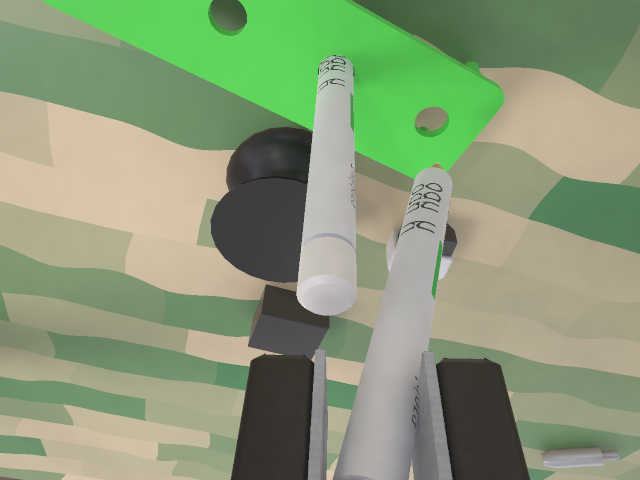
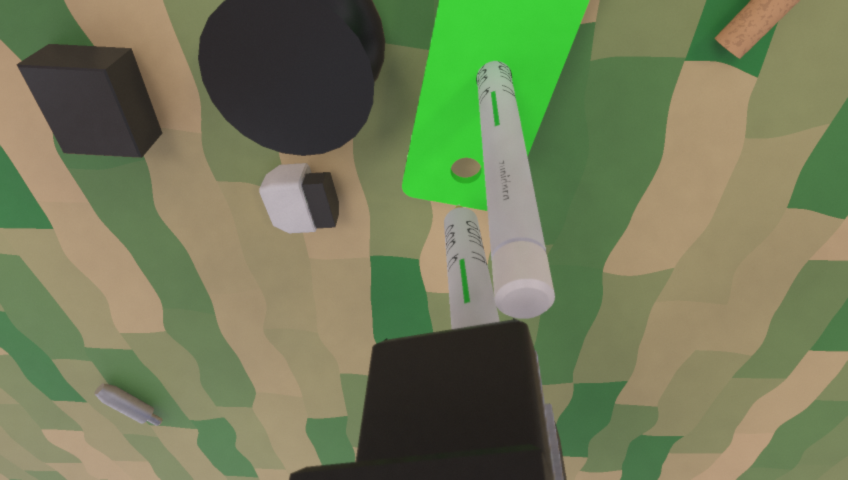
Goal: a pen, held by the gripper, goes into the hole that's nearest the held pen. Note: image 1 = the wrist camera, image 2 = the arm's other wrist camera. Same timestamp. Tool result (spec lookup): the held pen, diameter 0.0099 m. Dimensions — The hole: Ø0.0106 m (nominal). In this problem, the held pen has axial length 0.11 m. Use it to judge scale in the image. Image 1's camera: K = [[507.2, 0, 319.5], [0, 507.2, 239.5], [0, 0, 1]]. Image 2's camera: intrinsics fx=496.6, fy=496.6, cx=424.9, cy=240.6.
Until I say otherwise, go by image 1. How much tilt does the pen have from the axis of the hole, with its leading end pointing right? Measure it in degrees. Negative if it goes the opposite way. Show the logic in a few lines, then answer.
Leading end at (437, 163)
50 mm back along its center line: (414, 271)
If it were straight, that would be at (467, 296)
The difference has a component of 44.9 px left
At about 4.88 px/mm, that's 44.9 / 4.88 = 9.2 mm
Its tail end leans asin(9.2 / 50) = 11° that way, so its leading end points right
Final answer: 11
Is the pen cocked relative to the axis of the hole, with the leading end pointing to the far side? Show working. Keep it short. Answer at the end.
Leading end at (437, 163)
50 mm back along its center line: (414, 271)
If it were straight, that would be at (467, 296)
The difference has a component of 29.1 px to the near side
At about 3.23 px/mm, that's 29.1 / 3.23 = 9.0 mm
Its tail end leans asin(9.0 / 50) = 10° that way, so its leading end points to the far side
Final answer: Yes
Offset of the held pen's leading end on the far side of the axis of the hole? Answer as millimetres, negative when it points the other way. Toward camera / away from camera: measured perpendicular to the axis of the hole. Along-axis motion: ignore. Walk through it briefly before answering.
Image 1: leading end at (437, 163), hole at (431, 122)
Image 2: leading end at (458, 205), hole at (465, 170)
Let g be the gap along the axis, d the offset away from image 1's camera, and s the offset to the right in image 1
s ≈ -1.0 mm
In image 1 it looks 11.6 mm out along the axis: 0.51 g + 0.86 d + 0.01 s = 11.6
In image 2 it looks -2.7 mm across the axis (right is positive): -0.86 d + 0.51 s = -2.7
Solving: g = 18.5 mm, d = 2.5 mm
Final answer: 2.5
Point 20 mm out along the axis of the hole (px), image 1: (440, 158)
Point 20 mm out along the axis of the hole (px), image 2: (467, 207)
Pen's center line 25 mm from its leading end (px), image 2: (463, 243)
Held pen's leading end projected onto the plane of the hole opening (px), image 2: (458, 172)
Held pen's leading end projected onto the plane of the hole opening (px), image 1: (429, 129)
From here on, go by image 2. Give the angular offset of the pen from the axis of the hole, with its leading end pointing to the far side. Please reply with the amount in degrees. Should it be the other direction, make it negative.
15
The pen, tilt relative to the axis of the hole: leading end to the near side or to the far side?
Far side
